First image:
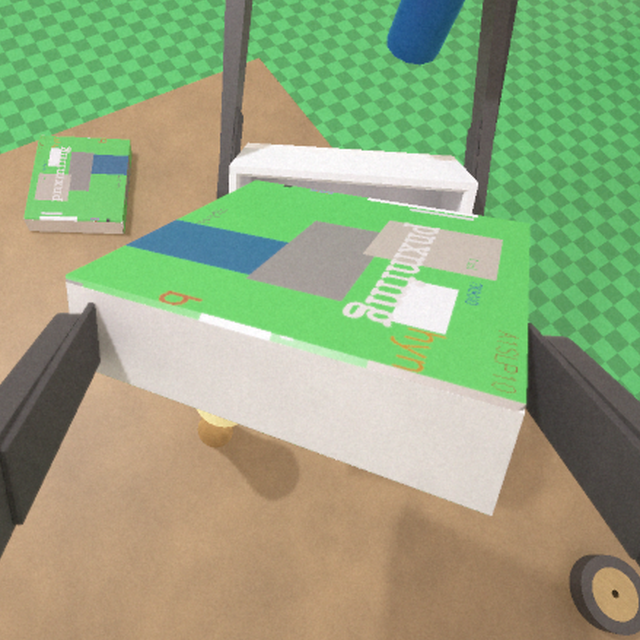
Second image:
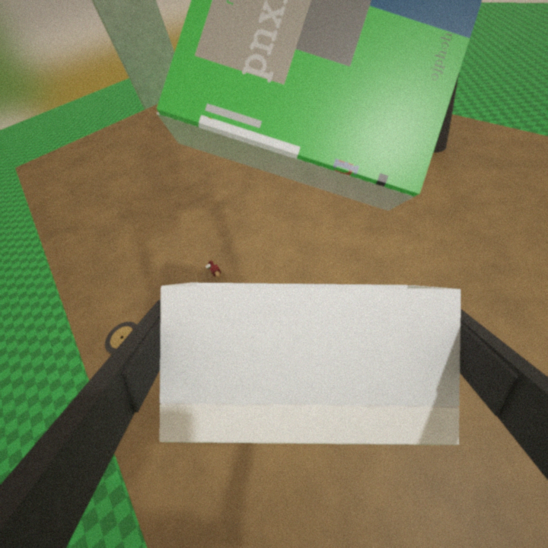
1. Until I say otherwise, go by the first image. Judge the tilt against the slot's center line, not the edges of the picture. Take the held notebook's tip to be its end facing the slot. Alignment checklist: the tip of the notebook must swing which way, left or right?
left
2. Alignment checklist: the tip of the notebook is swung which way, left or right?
right
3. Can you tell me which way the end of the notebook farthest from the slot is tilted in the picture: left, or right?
Left
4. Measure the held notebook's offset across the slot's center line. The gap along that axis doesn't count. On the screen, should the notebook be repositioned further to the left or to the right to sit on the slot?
It should be repositioned further to the left.
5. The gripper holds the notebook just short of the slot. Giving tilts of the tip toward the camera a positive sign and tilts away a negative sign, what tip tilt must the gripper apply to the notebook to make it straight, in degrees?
+4°
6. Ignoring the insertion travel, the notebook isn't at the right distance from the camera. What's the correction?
Move it farther from the camera.
